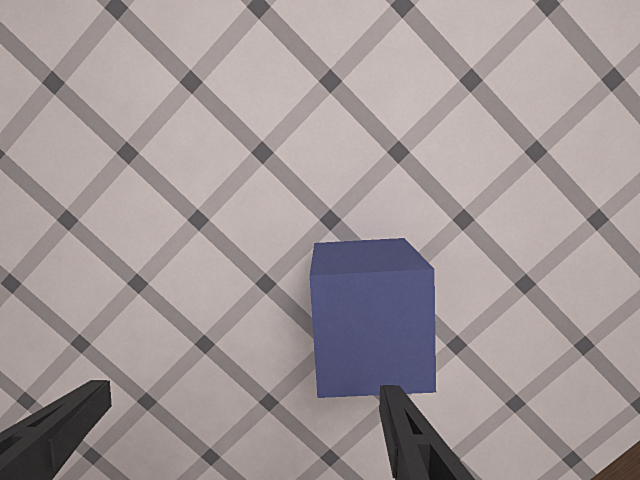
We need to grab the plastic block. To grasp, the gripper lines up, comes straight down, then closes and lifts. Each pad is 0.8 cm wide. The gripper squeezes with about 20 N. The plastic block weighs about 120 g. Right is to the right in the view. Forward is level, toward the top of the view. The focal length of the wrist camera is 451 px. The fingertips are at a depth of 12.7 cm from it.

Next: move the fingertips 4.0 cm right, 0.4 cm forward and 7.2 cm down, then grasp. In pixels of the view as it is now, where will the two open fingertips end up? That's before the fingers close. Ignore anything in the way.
(279, 300) and (453, 302)

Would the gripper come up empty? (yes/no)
no

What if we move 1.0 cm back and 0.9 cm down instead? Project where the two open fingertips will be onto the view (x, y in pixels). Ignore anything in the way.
(127, 409) and (375, 413)

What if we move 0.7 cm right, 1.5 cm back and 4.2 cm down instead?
(183, 372) and (383, 376)

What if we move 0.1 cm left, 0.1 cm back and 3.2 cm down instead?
(152, 350) and (367, 354)

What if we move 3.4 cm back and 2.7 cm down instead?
(154, 444) and (368, 448)

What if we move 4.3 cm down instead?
(163, 335) and (365, 338)

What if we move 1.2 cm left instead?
(68, 392) and (335, 397)
